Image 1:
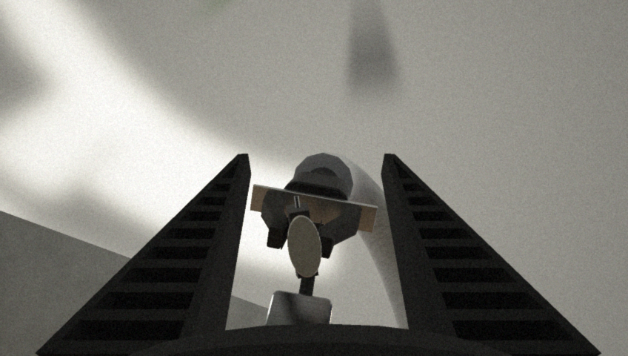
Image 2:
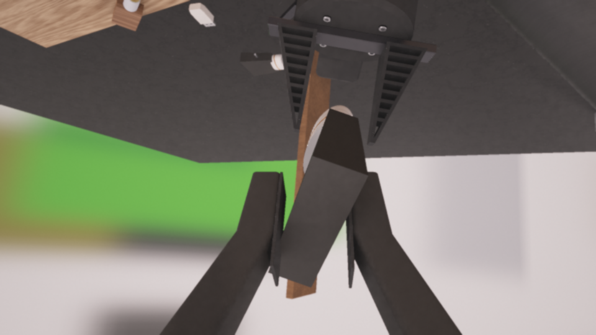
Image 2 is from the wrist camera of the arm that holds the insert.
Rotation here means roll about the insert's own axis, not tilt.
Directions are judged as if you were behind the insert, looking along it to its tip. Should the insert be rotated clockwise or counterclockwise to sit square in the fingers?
counterclockwise

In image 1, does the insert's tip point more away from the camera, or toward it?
toward

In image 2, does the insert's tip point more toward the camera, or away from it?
away

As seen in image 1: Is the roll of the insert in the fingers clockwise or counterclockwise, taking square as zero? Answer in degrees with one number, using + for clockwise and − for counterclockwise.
-19.1
